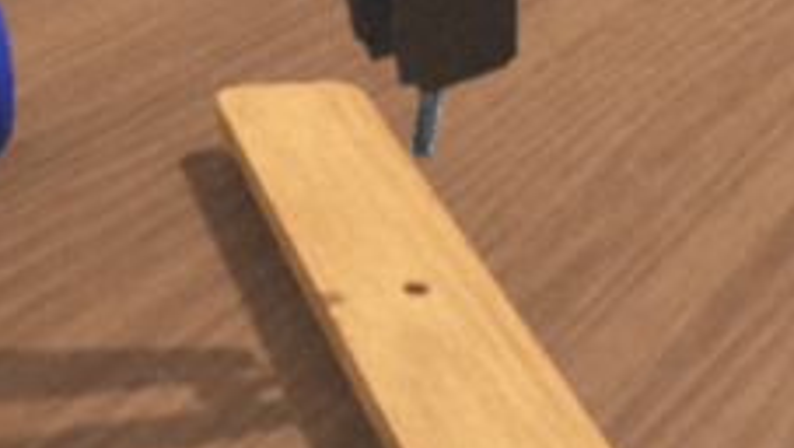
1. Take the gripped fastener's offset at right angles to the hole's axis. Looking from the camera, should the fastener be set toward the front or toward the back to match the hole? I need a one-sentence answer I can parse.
It should be set toward the back.
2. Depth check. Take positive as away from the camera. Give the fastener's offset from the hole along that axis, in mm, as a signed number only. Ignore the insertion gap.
-1.4
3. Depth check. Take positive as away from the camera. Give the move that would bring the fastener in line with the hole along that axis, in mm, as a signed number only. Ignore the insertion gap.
+1.4
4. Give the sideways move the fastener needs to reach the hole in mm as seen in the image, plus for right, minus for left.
+1.2 mm
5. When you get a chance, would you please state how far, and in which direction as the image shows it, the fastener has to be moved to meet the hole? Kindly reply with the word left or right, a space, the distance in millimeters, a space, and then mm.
right 1.2 mm
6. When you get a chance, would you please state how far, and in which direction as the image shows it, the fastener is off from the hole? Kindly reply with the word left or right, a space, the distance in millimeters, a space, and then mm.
left 1.2 mm
